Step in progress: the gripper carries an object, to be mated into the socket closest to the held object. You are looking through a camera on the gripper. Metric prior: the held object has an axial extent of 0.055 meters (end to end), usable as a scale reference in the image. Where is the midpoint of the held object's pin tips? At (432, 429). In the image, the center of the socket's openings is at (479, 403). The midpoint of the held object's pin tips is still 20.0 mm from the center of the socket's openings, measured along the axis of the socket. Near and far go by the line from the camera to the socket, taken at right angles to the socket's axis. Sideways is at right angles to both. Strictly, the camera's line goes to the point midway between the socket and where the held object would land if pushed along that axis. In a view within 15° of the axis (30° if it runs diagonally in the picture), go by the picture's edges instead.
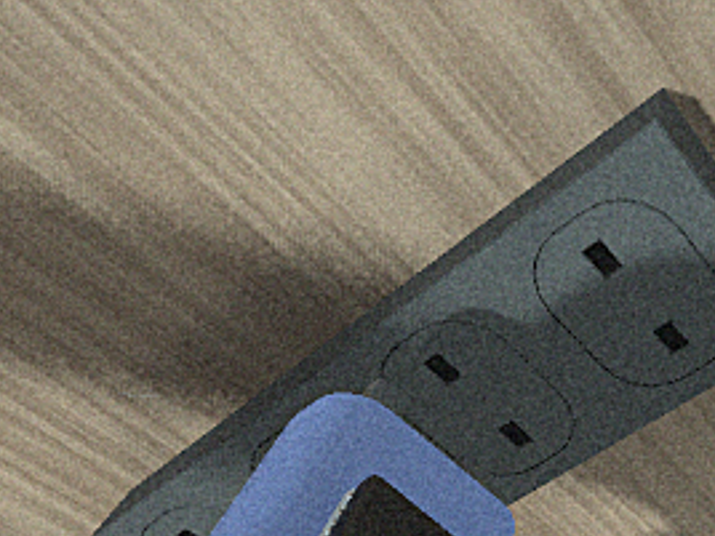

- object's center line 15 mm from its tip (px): (408, 480)
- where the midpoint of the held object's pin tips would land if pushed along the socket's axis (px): (459, 372)

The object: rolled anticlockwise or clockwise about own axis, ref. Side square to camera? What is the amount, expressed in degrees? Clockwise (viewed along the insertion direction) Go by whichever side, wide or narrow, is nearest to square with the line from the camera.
clockwise, 24°

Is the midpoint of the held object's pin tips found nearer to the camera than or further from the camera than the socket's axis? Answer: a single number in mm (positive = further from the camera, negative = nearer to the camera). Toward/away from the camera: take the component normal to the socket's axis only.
-5.9

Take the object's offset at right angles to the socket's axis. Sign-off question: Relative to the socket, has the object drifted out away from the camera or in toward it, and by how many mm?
In toward the camera, 5.9 mm
